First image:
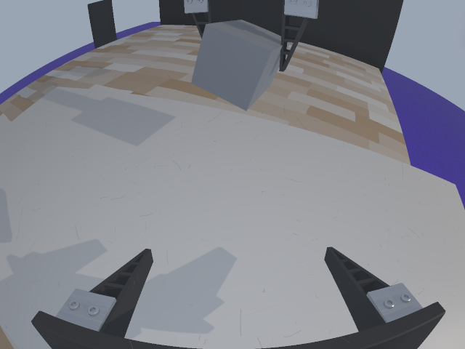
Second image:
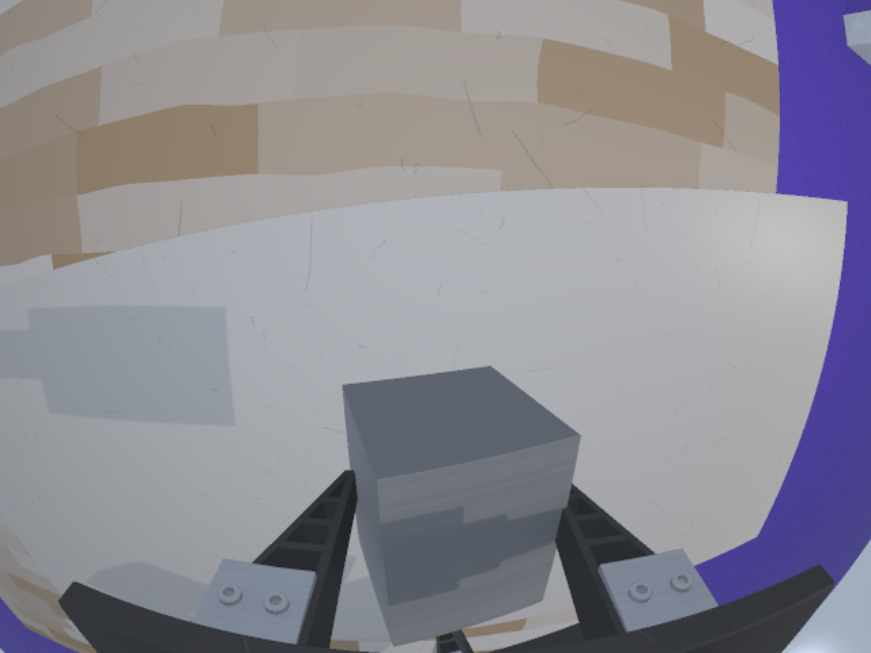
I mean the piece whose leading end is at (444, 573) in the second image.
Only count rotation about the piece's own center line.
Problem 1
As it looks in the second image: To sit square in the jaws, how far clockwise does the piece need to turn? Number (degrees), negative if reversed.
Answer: 19

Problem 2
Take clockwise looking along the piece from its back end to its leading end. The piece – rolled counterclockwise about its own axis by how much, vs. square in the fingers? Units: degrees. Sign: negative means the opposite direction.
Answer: 19
